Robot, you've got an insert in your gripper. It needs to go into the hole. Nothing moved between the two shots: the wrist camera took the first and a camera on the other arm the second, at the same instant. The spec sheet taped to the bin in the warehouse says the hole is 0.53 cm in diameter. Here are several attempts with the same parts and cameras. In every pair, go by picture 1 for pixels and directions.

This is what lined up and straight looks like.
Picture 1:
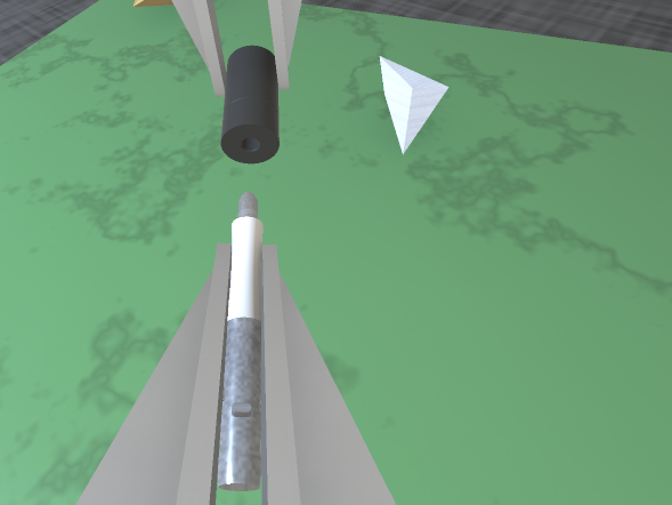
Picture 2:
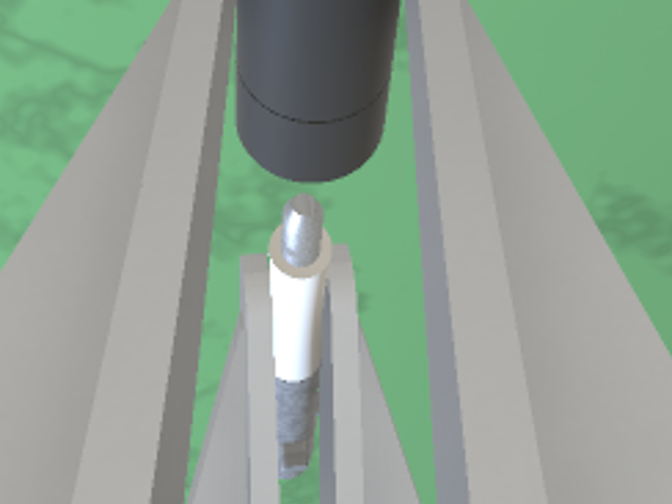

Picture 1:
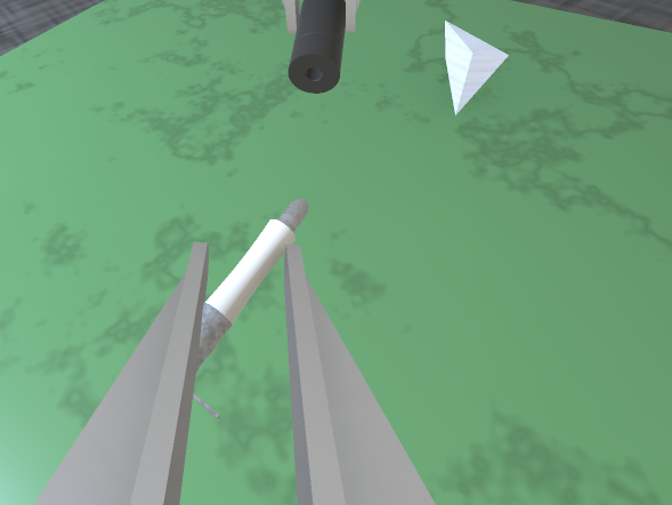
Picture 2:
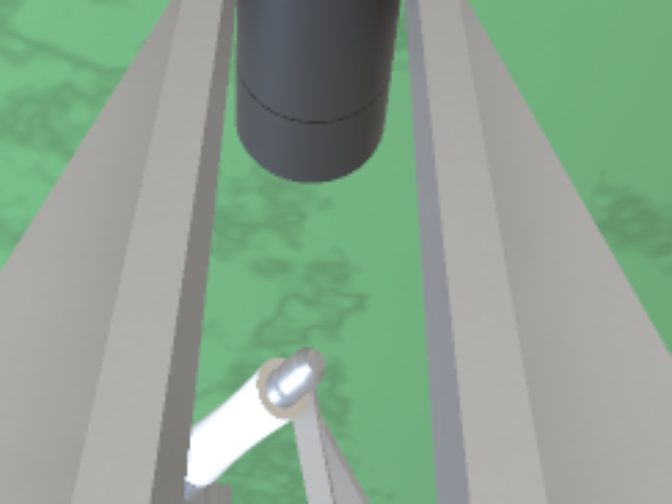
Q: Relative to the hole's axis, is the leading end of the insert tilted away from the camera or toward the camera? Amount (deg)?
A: 6° toward
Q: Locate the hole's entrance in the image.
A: (313, 74)
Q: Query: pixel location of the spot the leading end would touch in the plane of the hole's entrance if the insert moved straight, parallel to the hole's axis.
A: (323, 69)

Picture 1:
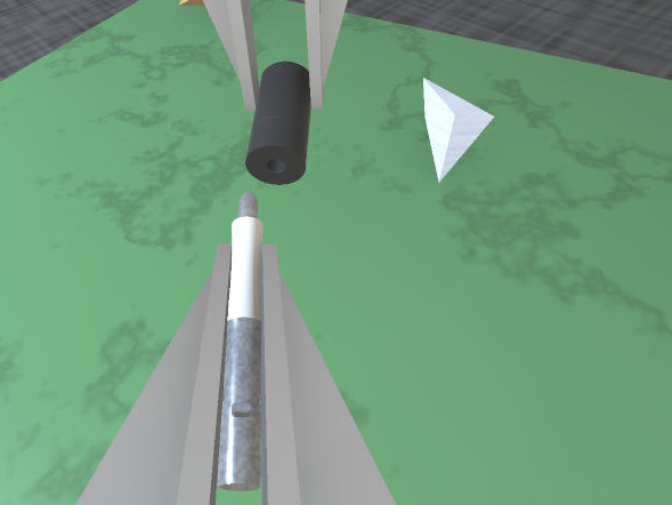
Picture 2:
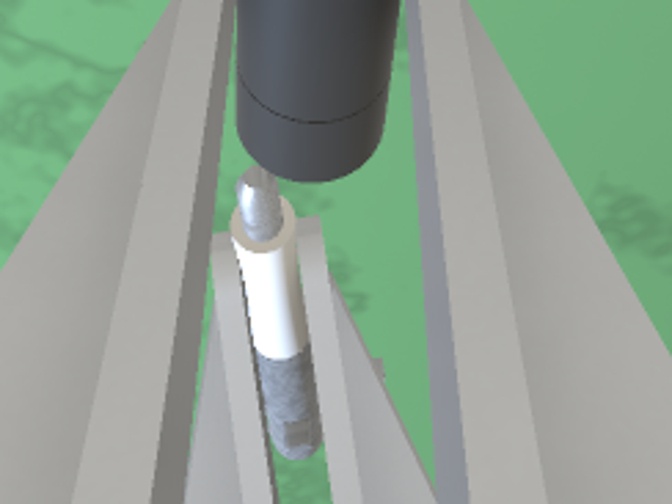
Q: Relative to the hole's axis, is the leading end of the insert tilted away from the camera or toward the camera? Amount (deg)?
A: 1° away
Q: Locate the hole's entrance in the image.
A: (275, 166)
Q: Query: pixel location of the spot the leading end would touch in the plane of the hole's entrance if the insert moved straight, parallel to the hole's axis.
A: (253, 163)

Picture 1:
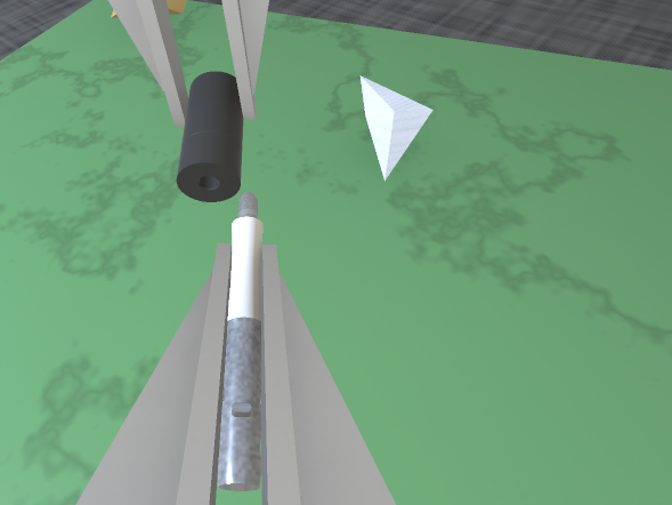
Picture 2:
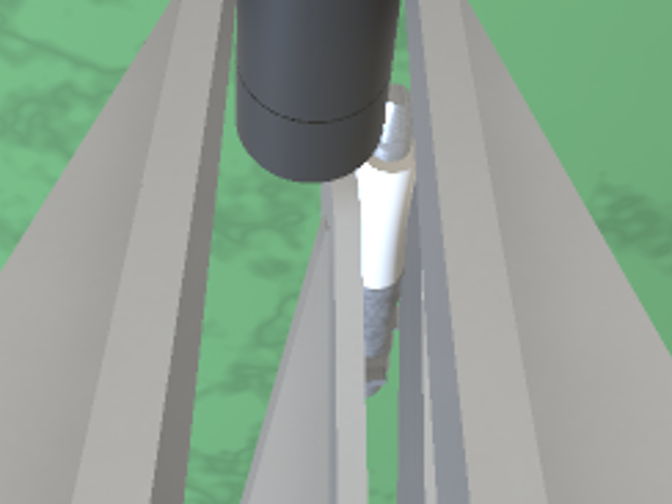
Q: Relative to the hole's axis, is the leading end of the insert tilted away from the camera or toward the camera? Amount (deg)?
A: 0°
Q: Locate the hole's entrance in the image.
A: (208, 183)
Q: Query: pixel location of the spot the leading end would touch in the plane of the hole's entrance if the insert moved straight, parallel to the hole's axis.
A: (248, 190)

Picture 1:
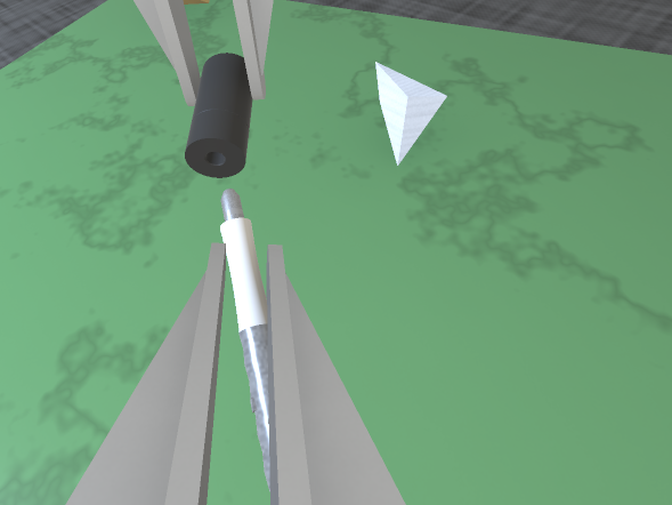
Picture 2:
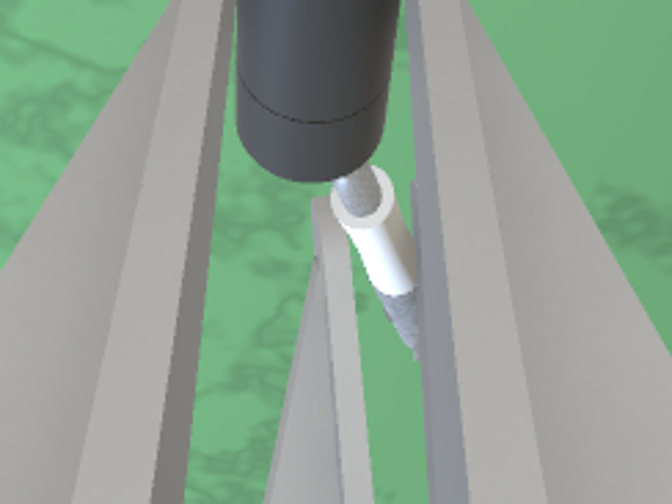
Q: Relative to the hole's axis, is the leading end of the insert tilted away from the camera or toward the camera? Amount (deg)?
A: 7° toward
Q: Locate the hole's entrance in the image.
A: (215, 158)
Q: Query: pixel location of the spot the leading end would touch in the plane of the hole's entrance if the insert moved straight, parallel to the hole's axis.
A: (233, 159)

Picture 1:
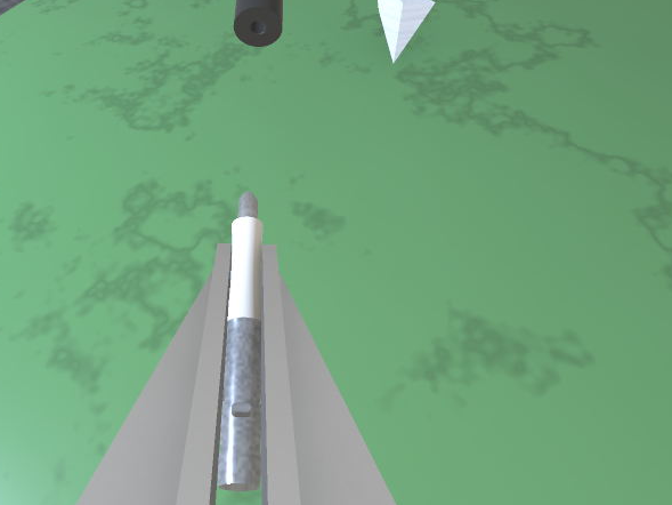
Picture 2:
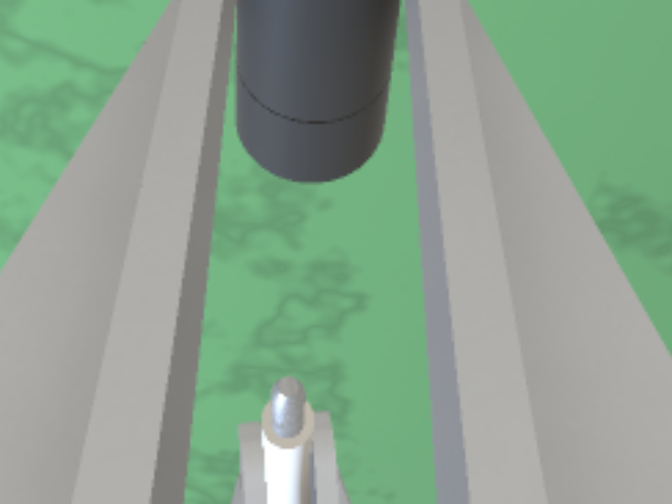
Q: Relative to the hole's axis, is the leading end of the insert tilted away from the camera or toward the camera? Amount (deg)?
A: 3° away
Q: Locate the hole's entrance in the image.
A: (258, 27)
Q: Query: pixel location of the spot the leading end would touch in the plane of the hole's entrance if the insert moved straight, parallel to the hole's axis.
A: (257, 32)
